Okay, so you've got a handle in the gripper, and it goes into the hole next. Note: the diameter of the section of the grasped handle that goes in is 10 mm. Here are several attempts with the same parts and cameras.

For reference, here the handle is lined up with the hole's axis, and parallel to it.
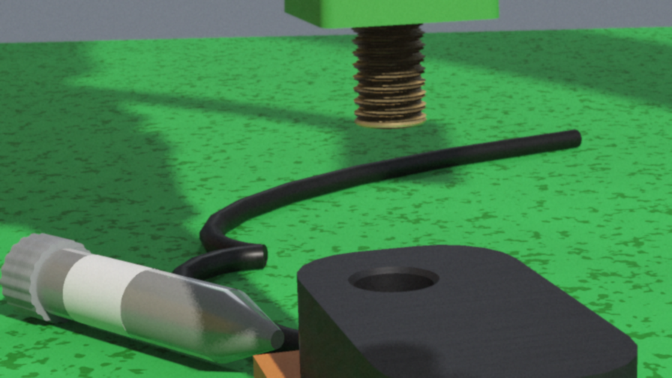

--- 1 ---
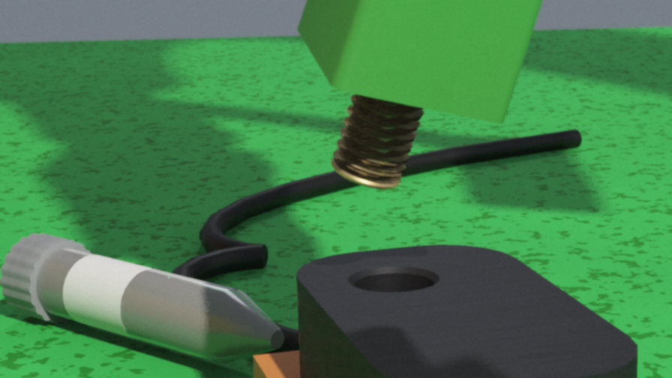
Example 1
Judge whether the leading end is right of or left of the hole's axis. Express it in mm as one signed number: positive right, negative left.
-3.6
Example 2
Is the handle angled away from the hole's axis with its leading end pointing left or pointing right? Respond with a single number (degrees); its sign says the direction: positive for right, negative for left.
-18.5
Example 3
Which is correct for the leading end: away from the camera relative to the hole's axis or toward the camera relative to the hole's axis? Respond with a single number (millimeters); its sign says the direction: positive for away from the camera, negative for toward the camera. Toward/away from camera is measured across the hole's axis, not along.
-2.6
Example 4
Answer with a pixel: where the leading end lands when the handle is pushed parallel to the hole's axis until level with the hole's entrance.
(367, 284)
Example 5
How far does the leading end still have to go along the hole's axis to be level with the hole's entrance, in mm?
15.4 mm

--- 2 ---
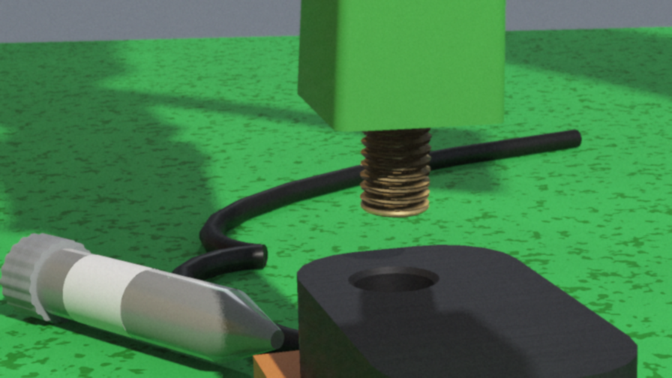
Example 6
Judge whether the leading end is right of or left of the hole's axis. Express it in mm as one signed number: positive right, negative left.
0.3
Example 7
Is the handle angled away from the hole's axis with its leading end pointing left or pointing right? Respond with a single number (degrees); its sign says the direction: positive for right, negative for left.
-2.7
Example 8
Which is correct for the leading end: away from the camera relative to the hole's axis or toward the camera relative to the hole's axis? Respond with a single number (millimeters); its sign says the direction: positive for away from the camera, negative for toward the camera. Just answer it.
6.4
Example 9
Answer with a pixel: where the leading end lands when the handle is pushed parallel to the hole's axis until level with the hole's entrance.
(395, 266)
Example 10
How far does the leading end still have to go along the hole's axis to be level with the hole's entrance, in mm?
8.5 mm

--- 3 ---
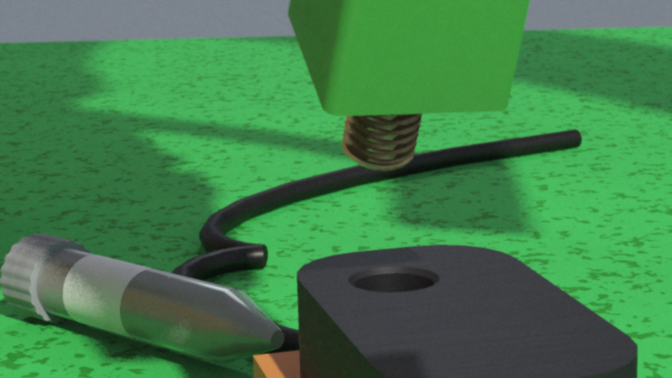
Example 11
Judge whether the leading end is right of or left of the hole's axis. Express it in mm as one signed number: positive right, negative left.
-1.7
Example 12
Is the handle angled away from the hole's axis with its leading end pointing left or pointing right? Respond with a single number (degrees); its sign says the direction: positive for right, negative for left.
-9.9
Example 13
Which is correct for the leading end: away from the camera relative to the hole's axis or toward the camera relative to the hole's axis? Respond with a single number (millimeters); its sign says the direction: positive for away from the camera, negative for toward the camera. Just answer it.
-4.5
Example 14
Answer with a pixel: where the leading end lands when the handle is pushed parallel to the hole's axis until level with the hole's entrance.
(381, 288)
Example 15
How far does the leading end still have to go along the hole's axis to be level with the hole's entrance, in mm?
19.1 mm

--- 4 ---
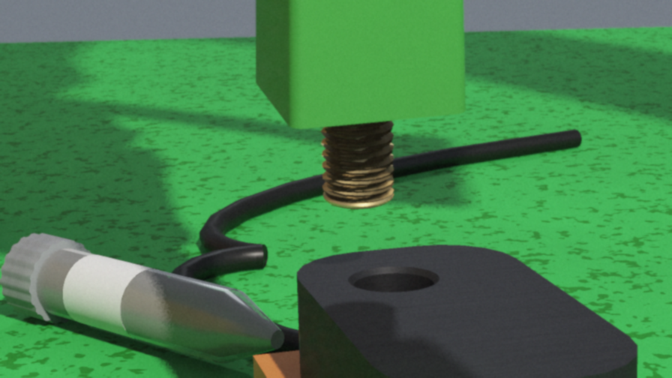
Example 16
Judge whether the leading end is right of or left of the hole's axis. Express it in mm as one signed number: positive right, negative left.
-4.6
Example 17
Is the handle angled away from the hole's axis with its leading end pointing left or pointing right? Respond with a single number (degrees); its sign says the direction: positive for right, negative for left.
-1.0
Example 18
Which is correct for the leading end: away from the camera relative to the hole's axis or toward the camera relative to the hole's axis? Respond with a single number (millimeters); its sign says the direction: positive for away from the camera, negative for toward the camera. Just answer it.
2.3
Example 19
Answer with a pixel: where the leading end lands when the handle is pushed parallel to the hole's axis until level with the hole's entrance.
(360, 275)
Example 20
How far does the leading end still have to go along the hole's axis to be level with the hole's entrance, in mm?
11.1 mm

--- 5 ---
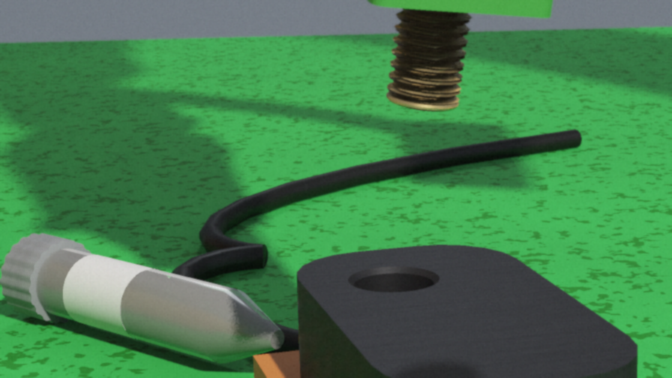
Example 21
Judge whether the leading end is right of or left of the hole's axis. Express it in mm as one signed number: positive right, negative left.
4.3
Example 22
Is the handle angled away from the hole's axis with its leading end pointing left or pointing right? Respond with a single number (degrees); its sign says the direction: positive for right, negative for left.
-8.5
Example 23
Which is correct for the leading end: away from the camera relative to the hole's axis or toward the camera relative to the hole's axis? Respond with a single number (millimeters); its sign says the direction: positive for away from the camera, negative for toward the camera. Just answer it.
-1.9
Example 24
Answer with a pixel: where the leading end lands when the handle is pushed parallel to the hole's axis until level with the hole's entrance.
(425, 282)
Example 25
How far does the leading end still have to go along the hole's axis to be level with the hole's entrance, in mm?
24.8 mm

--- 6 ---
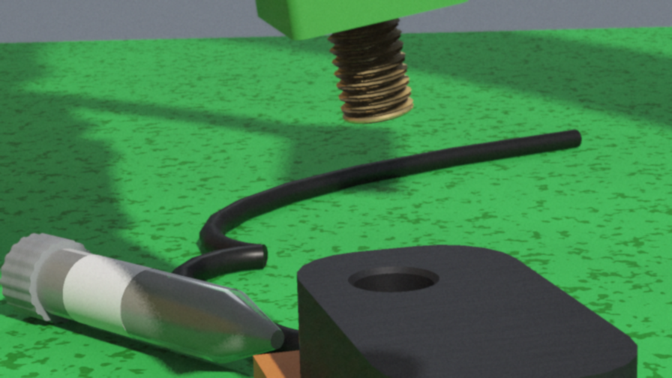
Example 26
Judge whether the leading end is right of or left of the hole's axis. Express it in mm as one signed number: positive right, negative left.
-1.6
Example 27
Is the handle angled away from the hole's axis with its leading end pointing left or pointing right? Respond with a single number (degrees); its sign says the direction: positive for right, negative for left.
8.3
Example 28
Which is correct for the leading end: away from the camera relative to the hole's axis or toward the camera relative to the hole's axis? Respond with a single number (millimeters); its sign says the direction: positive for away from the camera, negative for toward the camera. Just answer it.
-0.1
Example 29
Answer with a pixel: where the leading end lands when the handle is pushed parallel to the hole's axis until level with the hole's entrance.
(382, 279)
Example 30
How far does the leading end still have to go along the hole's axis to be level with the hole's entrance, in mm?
23.1 mm
